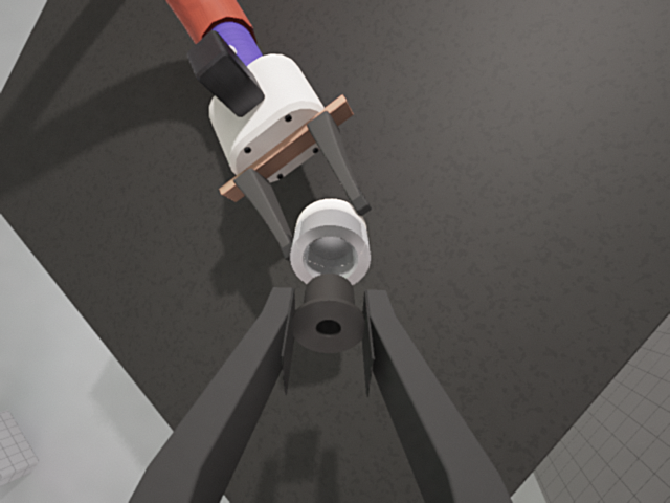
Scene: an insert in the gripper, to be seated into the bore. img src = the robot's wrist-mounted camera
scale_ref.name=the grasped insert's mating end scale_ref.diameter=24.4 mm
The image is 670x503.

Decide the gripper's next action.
It's lined up and straight, so slide it straight in.
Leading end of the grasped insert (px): (329, 292)
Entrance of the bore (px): (330, 260)
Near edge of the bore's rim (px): (331, 238)
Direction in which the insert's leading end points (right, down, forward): [0.00, -0.56, 0.83]
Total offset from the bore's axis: 0 mm
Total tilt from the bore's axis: 0°
